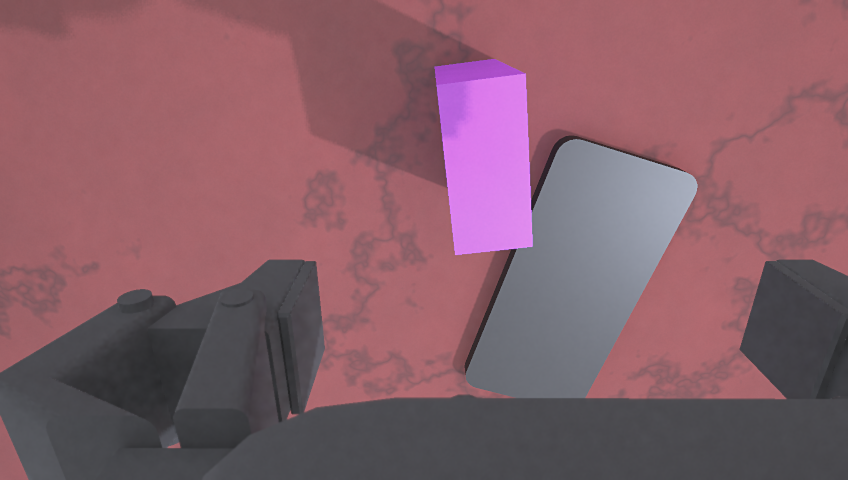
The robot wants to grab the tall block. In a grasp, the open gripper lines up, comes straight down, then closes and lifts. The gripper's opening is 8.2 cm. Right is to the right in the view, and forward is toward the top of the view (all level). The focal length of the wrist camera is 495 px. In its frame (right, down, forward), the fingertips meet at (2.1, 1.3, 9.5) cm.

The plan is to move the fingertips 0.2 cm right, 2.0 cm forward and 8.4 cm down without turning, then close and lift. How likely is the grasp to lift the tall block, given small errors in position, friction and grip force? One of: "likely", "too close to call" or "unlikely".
likely
